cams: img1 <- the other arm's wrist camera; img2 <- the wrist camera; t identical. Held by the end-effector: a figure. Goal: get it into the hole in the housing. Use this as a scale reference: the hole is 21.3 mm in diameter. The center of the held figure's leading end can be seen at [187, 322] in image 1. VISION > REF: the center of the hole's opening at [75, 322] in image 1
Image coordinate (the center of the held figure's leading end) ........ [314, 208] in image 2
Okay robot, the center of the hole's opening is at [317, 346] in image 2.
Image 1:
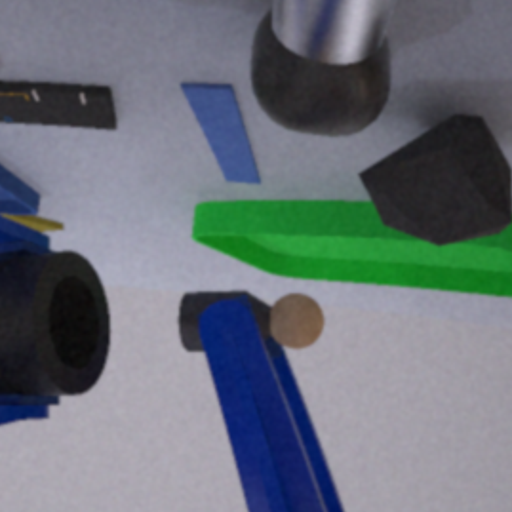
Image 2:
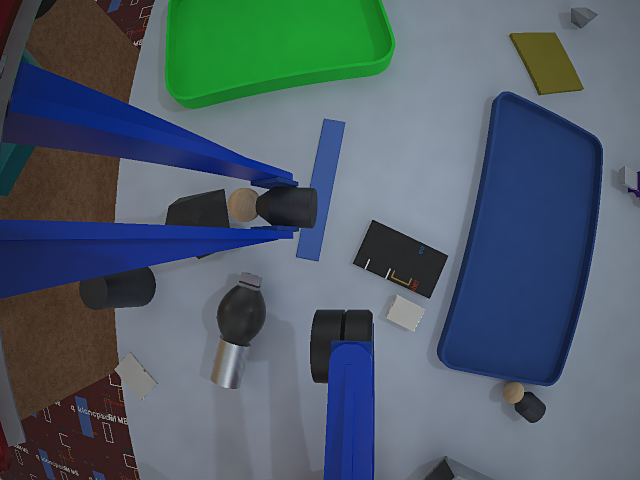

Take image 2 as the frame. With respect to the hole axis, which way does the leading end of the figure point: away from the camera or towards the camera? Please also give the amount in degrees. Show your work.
Leading end at [314, 208]
30 mm back along its center line: [252, 205]
If it were straight, that would be at [252, 211]
The difference has a component of 0.8 px towards the camera
At about 0.86 px/mm, that's 0.8 / 0.86 = 0.9 mm
Its rear end leans asin(0.9 / 30) = 2° that way, so its leading end points away from the camera
=> 2° away

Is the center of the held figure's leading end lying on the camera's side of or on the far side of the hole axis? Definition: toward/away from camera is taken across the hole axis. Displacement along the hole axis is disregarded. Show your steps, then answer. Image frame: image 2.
Image 2: leading end at [314, 208], hole at [317, 346]
Image 1: leading end at [187, 322], hole at [75, 322]
Let g be the gap along the axis, d the offset away from image 2's camera, and s the offset downward in image 2
s ≈ -61.6 mm
In image 2 it looks 3.6 mm out along the axis: 0.98 g - 0.17 d - 0.04 s = 3.6
In image 1 it looks 2.2 mm across the axis (down is positive): -1.0 d - 0.08 s = 2.2
Solving: g = 1.6 mm, d = 2.7 mm
=> Far side

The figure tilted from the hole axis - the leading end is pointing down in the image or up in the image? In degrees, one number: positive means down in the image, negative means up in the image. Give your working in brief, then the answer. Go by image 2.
Leading end at [314, 208]
30 mm back along its center line: [252, 205]
If it were straight, that would be at [252, 211]
The difference has a component of 5.5 px up in the image
At about 2.06 px/mm, that's 5.5 / 2.06 = 2.7 mm
Its rear end leans asin(2.7 / 30) = 5° that way, so its leading end points down in the image
=> 5
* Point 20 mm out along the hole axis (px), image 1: [156, 316]
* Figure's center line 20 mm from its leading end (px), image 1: [250, 321]
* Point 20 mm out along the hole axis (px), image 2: [274, 344]
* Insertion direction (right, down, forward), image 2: [0.99, -0.02, -0.17]
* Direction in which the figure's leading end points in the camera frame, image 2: [0.99, 0.08, -0.14]
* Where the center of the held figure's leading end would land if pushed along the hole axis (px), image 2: [318, 208]
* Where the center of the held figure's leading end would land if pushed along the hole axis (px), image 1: [181, 322]

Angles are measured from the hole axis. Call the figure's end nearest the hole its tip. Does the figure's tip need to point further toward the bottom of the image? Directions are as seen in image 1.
Yes

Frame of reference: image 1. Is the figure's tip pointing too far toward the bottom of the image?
No
